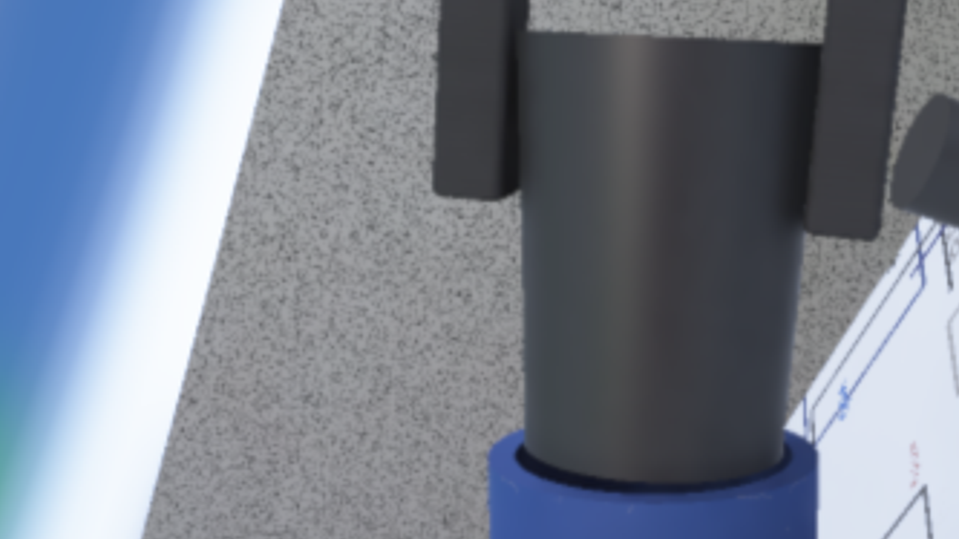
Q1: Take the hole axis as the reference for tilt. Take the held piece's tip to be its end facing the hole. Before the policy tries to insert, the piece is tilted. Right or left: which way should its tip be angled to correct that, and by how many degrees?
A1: Right, 2 degrees
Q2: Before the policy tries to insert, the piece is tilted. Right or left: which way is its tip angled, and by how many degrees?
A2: Left, 2 degrees
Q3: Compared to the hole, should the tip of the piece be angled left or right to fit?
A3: Right.
